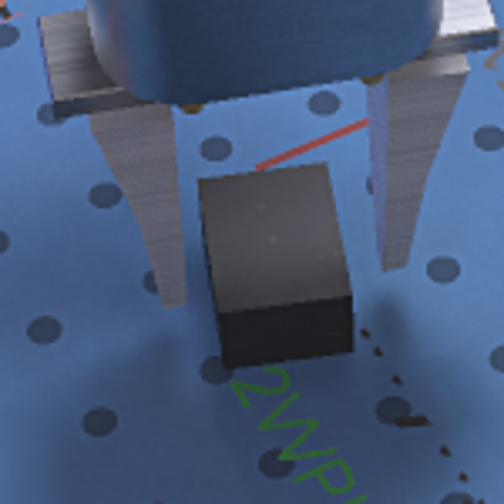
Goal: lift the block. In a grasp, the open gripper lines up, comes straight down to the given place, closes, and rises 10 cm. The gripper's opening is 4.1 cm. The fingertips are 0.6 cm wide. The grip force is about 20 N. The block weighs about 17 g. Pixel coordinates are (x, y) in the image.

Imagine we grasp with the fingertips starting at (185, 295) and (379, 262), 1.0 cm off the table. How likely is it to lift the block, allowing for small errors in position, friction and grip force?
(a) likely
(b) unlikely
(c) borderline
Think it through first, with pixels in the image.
Way in: clear.
The fingers overlap it by 0.9 cm from their tips.
Width at the pads: 2.7 cm
Once gripped, the pads press on it head-on.
Weight: about 17 g
Center of mass: (275, 265), 0.4 cm horizontally from the middle of where it's gripped
The pads can hold that.
Answer: a
